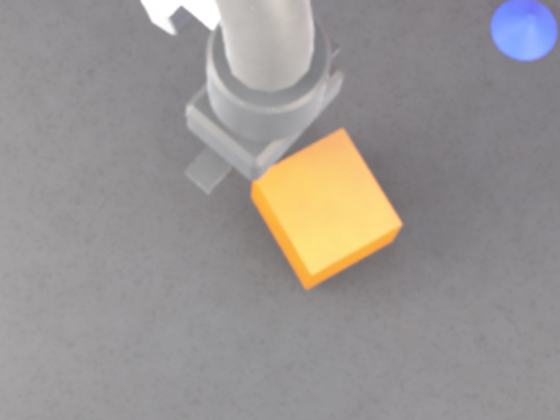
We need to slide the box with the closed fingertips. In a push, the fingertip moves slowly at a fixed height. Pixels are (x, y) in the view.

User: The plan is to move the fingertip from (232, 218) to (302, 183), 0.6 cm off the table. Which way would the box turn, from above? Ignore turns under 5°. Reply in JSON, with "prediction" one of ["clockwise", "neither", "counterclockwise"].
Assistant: {"prediction": "clockwise"}
